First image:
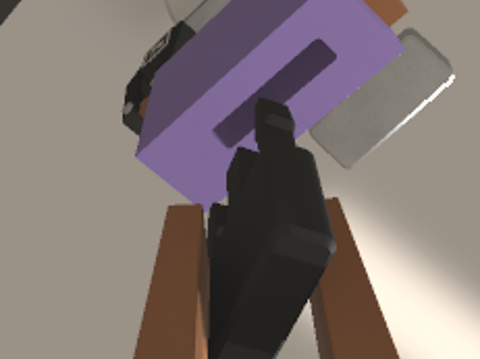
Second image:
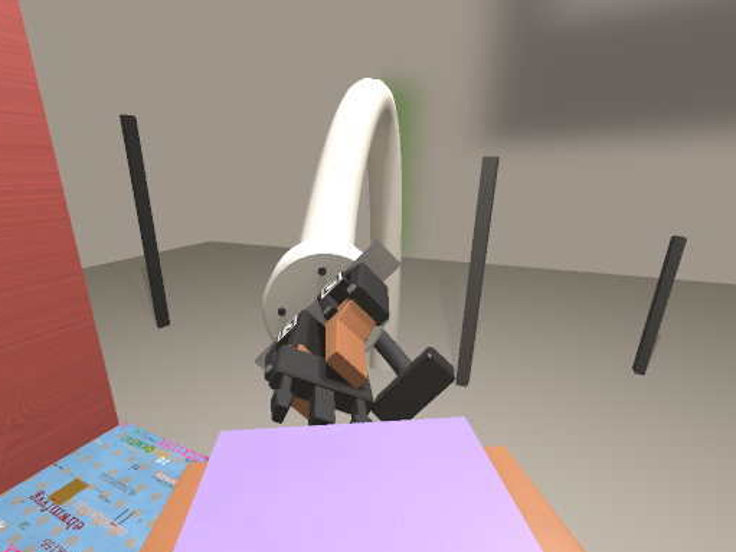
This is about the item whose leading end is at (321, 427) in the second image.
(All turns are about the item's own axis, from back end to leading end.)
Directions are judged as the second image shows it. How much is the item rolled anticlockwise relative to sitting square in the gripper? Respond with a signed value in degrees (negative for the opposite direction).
+24
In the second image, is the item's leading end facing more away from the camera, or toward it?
toward
